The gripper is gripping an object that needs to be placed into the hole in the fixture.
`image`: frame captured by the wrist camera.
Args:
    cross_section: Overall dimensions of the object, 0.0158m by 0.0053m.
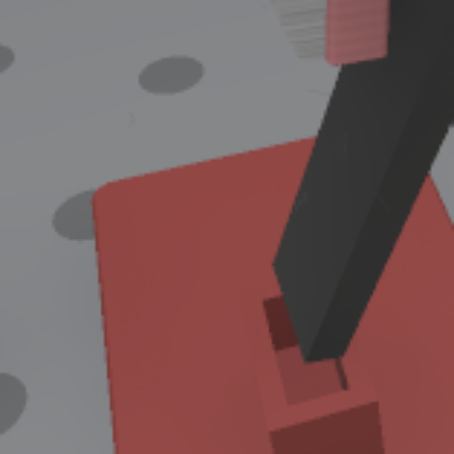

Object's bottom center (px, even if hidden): (305, 312)
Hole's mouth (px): (304, 342)
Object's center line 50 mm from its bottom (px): (418, 31)
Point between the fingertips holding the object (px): (415, 34)
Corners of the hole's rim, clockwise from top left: (261, 300), (318, 285), (349, 388), (287, 406)
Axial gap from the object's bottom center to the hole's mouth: 2.1 mm
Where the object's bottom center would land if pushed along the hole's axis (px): (307, 323)
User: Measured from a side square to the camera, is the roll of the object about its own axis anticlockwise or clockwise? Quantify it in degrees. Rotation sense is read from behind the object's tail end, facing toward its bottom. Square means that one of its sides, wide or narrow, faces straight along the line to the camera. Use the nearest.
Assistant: Anticlockwise, 34.2°
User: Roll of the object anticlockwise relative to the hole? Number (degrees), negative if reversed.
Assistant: 5.0
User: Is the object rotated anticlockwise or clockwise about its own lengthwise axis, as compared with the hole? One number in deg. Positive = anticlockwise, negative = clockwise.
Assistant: 5.0
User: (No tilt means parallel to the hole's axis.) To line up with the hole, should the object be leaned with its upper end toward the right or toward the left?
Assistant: Its upper end should be leaned toward the left.
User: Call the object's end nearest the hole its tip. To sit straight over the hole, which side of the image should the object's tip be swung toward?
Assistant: Right
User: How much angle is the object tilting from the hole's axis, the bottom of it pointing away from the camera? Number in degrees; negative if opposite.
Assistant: 8.7
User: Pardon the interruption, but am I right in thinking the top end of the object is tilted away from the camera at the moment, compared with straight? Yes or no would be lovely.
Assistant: No
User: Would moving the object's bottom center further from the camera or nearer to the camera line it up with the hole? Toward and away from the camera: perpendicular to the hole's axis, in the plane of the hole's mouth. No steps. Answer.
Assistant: Nearer
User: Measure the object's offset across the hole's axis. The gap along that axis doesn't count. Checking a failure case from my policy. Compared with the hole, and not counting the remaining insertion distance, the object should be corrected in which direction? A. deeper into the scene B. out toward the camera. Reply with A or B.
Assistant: B
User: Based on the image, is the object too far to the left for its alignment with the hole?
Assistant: No
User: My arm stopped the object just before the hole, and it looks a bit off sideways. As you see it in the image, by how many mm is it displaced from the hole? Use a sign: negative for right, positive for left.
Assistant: -0.9 mm
